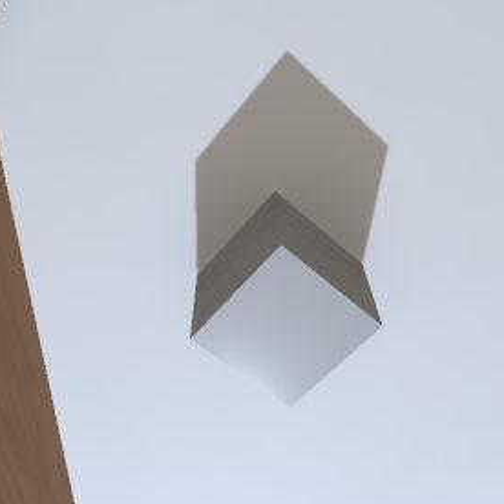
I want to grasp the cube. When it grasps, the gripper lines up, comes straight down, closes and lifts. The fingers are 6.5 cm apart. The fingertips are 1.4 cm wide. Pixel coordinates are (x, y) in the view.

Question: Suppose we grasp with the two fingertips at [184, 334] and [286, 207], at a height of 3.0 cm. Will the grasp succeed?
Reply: Yes.
